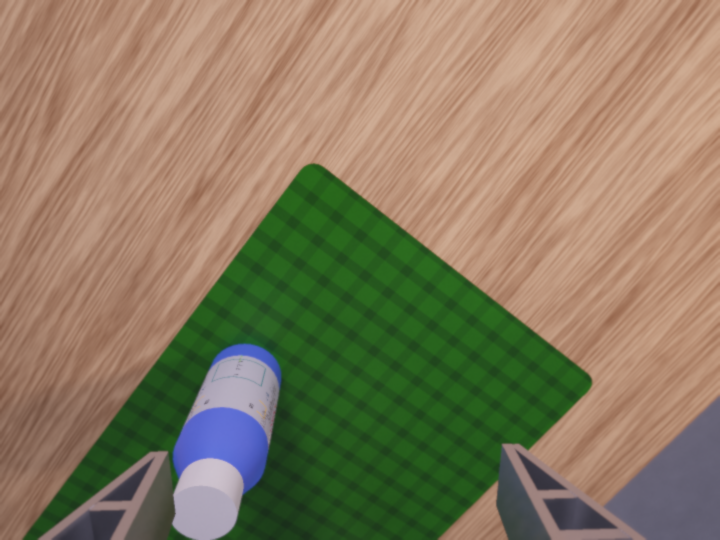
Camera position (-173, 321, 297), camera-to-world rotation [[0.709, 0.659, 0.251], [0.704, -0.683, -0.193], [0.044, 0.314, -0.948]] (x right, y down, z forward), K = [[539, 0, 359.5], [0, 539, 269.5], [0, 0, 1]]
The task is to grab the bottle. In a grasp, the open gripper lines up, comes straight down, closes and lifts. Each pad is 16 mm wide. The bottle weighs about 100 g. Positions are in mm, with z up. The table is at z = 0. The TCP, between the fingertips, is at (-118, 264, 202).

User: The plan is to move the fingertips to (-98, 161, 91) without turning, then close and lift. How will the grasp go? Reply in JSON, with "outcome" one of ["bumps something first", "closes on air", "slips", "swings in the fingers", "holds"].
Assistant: {"outcome": "holds"}

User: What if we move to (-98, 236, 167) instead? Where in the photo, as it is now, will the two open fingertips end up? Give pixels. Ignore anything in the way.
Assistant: (199, 499) and (436, 493)

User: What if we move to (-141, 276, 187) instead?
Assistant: (142, 351) and (454, 346)
